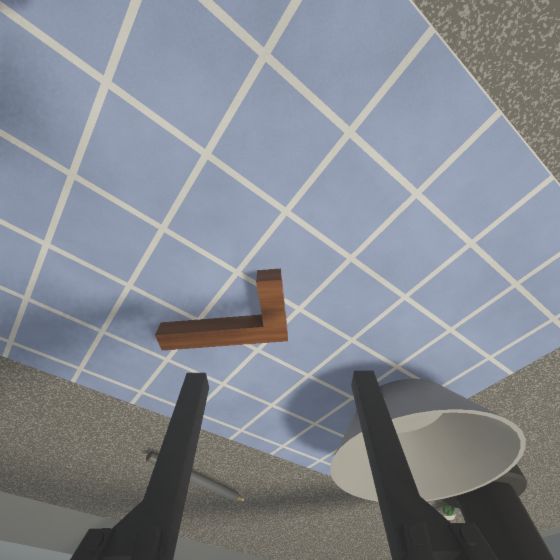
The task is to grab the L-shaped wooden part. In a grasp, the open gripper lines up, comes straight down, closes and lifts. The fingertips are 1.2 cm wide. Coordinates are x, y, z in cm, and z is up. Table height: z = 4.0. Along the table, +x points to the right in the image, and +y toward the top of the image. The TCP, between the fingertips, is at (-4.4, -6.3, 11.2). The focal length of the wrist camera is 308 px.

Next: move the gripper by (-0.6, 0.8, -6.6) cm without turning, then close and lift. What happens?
It's held firmly, and lifts cleanly.

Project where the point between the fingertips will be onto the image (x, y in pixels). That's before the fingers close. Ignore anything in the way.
(269, 283)
